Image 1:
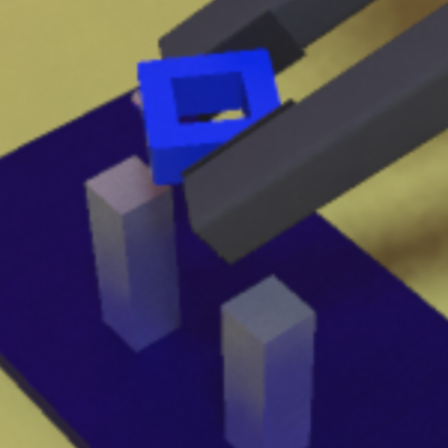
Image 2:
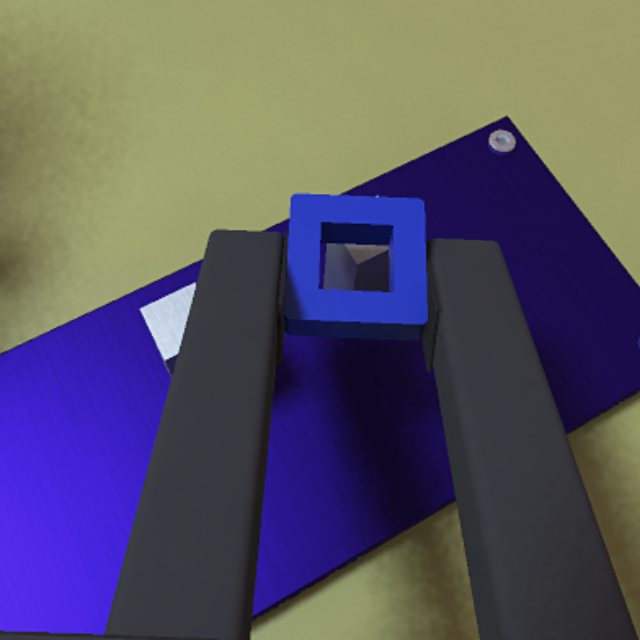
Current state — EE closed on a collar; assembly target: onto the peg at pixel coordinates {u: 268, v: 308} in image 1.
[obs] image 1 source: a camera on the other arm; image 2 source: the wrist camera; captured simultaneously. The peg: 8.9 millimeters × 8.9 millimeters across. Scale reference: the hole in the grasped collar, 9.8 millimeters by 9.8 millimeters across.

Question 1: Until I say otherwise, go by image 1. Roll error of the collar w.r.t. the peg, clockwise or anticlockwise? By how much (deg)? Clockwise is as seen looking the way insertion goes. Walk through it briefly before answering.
Across its lower end, its midline runs from (146, 142) to (277, 129)
Matched to the peg, that would run from (159, 164) to (263, 108)
So it's rolled about 31° clockwise
Final answer: 31° clockwise
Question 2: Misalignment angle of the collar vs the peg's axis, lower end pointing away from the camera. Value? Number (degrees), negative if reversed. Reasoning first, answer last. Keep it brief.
Lower end at (211, 135)
10 mm back along its center line: (209, 75)
If it were straight, that would be at (209, 75)
The difference has a component of 0.0 px further from the camera
At about 4.81 px/mm, that's 0.0 / 4.81 = 0.0 mm
Its upper end leans asin(0.0 / 10) = 0° that way
Final answer: 0
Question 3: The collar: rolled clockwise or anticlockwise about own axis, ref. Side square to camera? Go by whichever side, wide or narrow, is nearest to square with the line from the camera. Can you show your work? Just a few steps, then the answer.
Across its lower end, its midline runs from (146, 142) to (277, 129)
Square to the camera, that would run from (145, 138) to (277, 133)
So it's rolled about 6° anticlockwise
Final answer: Anticlockwise
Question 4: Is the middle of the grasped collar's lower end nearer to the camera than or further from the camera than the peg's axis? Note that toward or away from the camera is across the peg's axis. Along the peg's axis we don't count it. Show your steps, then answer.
Image 1: lower end at (211, 135), peg at (268, 308)
Image 2: lower end at (353, 276), peg at (180, 320)
Let g be the gap along the axis, d the offset away from image 1's camera, and s the offset to the right in image 1
s ≈ -7.2 mm
In image 1 it looks 23.6 mm out along the axis: 0.69 g + 0.72 d + 0.02 s = 23.6
In image 2 it looks -2.3 mm out along the axis: 0.37 g - 0.48 d - 0.79 s = -2.3
Solving: g = 9.4 mm, d = 23.9 mm
Final answer: Further
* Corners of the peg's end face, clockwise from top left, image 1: (221, 305), (272, 275), (315, 312), (263, 343)
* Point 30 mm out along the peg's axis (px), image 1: (269, 128)
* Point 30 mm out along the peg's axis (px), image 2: (147, 227)
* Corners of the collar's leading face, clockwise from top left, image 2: (291, 215), (418, 220), (421, 341), (284, 336)
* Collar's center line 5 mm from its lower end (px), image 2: (356, 261)
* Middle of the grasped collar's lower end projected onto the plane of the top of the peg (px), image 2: (349, 301)
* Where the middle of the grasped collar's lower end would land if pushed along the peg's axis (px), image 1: (213, 187)
